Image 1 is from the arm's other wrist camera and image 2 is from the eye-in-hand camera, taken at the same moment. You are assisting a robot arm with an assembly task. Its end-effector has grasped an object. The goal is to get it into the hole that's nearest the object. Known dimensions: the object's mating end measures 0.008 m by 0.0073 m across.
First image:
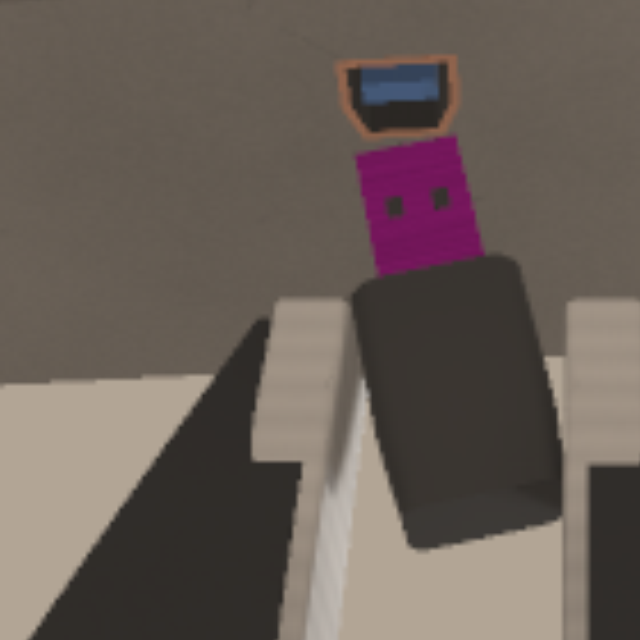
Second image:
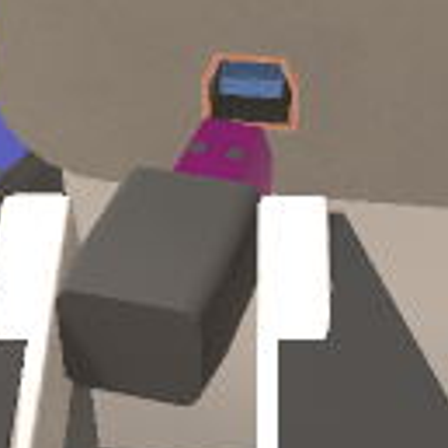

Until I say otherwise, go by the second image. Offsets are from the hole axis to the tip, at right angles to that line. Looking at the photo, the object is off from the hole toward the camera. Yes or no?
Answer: No
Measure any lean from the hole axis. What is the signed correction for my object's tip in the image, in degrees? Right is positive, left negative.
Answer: -10°
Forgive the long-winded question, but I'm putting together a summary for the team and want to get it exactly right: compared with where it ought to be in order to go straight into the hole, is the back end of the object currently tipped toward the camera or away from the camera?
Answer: Toward
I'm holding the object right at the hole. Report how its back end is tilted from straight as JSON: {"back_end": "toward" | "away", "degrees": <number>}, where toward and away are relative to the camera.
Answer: {"back_end": "toward", "degrees": 8}
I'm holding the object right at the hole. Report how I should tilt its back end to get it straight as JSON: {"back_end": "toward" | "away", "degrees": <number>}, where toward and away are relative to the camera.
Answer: {"back_end": "away", "degrees": 8}
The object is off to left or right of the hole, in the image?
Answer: Left
